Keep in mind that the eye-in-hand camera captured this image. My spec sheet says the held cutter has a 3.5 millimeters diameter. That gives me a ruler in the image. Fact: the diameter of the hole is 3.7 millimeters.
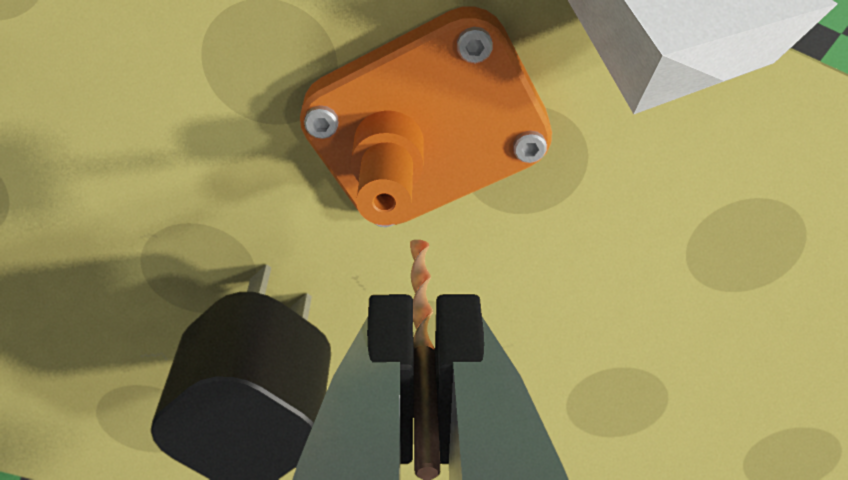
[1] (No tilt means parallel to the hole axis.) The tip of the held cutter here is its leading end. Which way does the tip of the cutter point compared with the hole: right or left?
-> Left

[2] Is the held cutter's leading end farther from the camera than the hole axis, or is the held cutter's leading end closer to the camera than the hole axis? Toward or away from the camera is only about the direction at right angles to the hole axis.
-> Farther

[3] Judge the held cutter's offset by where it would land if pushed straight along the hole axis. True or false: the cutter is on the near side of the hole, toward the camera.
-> False
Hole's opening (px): [384, 202]
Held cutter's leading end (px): [419, 243]
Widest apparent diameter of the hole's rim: 20 px
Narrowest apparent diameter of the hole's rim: 17 px
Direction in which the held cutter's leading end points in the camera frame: [-0.02, -0.60, 0.80]
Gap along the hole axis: 9 mm
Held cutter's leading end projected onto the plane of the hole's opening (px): [420, 214]
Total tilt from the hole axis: 2°
